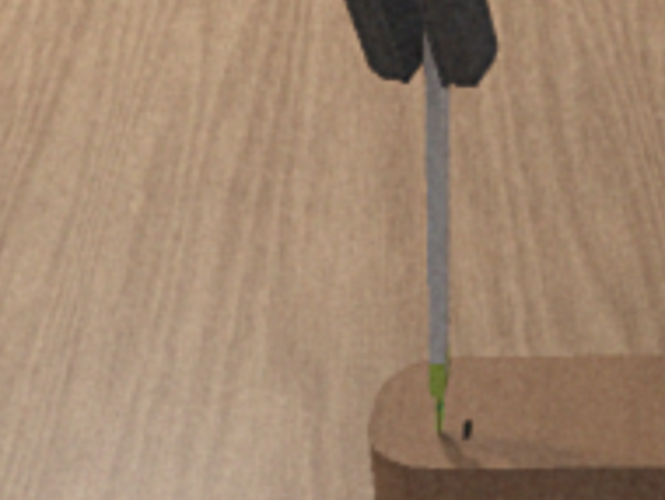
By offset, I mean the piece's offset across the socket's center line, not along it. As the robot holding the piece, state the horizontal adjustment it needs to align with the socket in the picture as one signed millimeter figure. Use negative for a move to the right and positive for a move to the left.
-4 mm
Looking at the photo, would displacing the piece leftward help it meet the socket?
No
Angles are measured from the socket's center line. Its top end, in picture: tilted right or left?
right
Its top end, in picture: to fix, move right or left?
left
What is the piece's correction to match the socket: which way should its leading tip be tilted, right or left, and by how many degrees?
Right, 4 degrees
